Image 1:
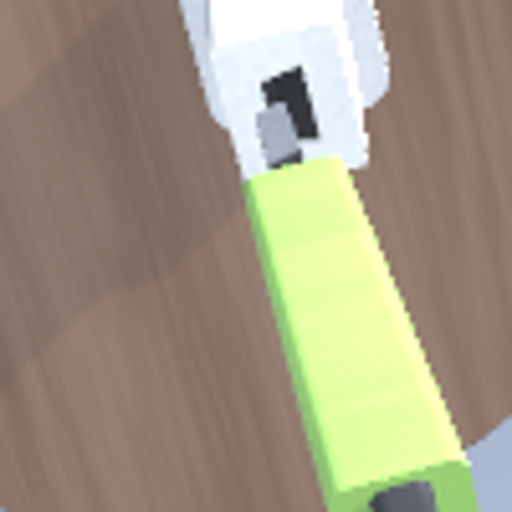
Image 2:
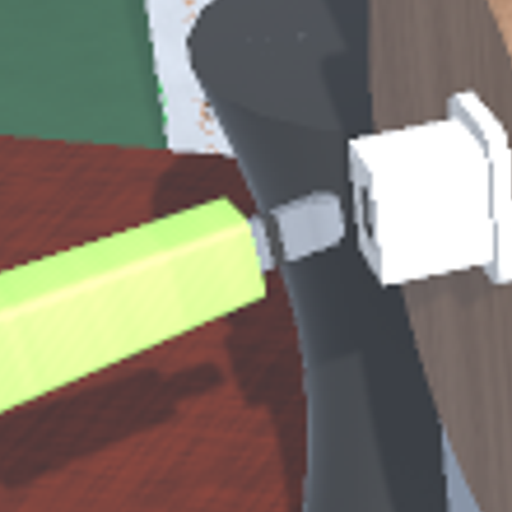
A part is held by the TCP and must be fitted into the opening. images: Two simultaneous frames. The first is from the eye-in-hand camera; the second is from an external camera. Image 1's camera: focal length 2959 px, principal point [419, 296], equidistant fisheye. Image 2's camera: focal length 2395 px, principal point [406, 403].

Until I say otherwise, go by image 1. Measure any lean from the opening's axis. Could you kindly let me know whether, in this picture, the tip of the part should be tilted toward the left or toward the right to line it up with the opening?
The tip should be tilted toward the right.
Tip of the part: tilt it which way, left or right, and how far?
8° to the right
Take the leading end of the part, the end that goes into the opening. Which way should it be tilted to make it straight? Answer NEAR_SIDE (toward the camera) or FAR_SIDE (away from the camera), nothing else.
FAR_SIDE
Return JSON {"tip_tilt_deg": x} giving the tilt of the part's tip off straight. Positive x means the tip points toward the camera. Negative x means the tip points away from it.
{"tip_tilt_deg": 5}
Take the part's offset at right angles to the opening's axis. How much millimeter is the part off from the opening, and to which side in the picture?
1.1 mm to the left
